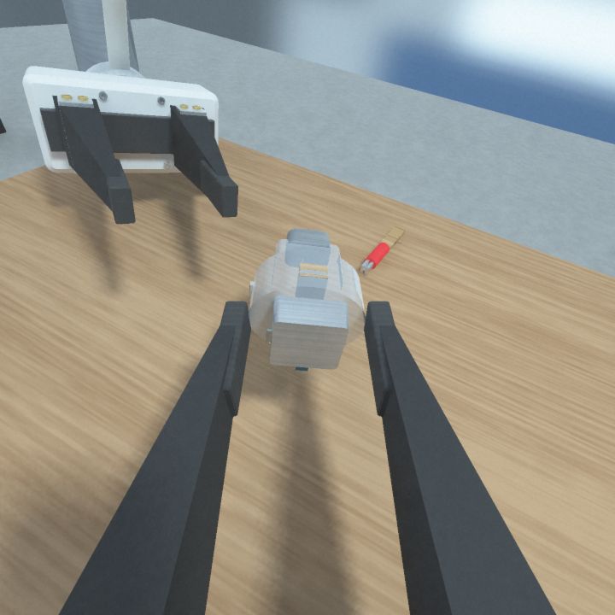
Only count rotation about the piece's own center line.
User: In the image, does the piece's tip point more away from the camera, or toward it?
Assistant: away
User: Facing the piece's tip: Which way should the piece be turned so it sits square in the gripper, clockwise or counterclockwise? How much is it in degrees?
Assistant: clockwise, 8°
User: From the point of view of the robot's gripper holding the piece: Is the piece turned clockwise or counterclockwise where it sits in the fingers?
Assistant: clockwise
